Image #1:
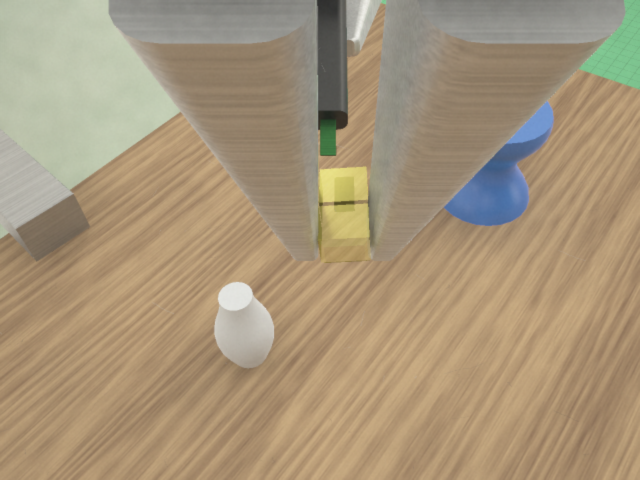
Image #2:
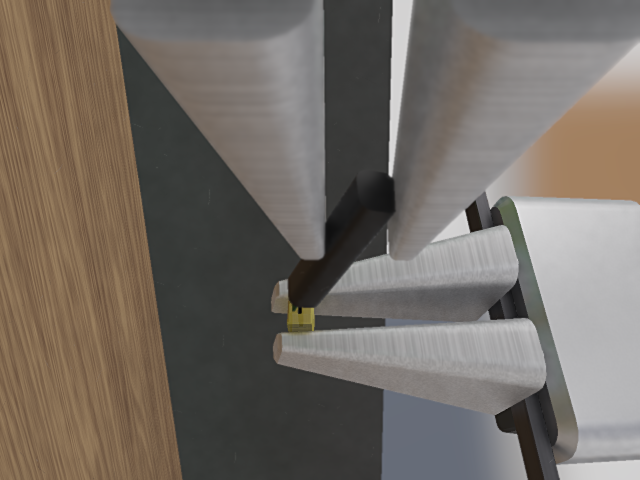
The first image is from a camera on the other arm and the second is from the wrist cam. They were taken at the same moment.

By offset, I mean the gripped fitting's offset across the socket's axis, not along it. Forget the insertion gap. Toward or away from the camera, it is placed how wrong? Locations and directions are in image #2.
Too much toward the camera
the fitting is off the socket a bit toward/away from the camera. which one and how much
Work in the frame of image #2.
toward, 3.9 mm
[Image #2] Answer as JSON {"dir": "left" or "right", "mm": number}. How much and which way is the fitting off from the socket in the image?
{"dir": "left", "mm": 2.1}
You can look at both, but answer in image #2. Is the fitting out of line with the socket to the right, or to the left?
left
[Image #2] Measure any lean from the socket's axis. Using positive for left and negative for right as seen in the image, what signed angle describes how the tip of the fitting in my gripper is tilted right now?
20°
